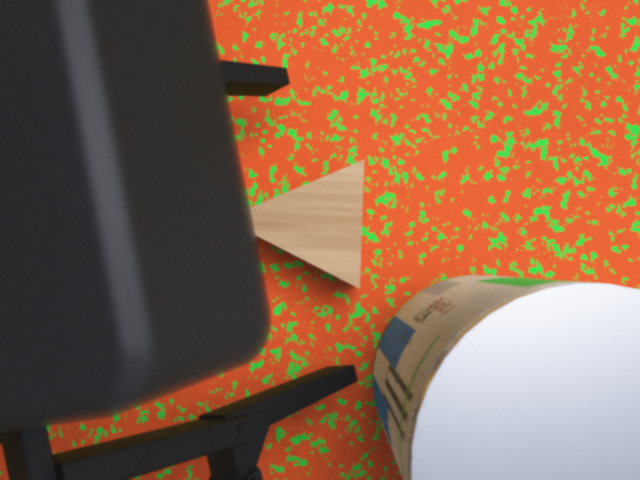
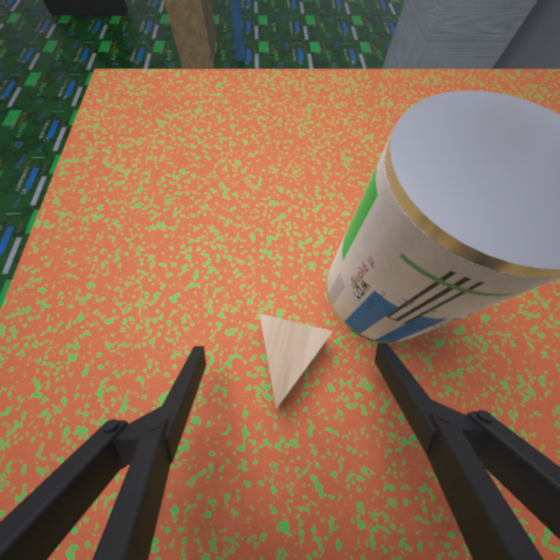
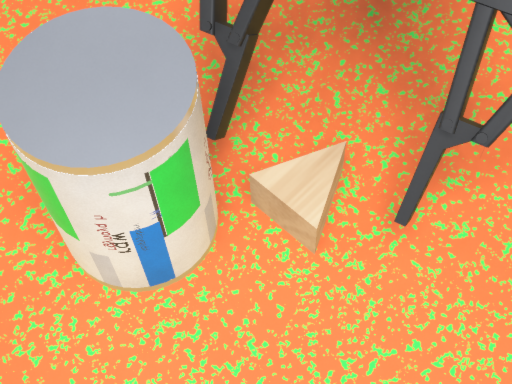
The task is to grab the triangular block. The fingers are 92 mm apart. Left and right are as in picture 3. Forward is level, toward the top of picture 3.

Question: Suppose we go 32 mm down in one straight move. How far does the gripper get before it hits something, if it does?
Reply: About 20 mm
